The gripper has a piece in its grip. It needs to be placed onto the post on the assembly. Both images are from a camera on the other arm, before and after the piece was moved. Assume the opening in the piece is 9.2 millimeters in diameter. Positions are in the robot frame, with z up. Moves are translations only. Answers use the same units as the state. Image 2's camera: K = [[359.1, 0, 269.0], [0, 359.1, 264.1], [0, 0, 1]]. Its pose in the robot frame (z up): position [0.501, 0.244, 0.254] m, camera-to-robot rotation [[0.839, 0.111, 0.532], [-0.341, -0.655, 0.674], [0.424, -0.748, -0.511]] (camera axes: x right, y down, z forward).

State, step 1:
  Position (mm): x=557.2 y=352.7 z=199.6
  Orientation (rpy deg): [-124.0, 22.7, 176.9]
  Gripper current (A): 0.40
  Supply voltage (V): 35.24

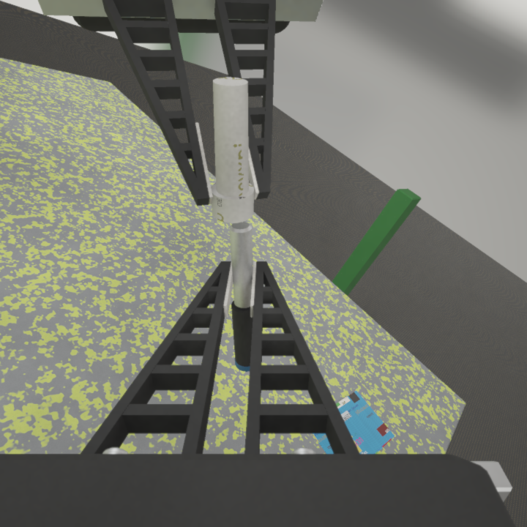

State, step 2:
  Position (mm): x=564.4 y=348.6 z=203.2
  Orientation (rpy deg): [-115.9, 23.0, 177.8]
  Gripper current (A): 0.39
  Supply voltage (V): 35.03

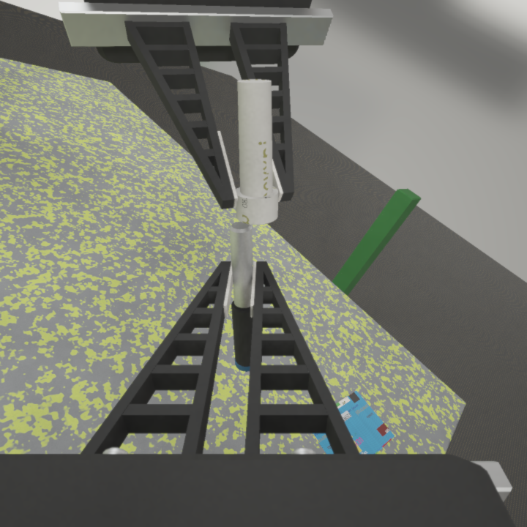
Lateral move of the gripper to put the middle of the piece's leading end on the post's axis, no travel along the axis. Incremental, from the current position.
x=-6.0 y=0.1 z=-2.5
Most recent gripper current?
0.39 A
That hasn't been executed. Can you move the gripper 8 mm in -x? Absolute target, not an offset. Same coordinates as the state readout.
x=556.4 y=348.6 z=203.2
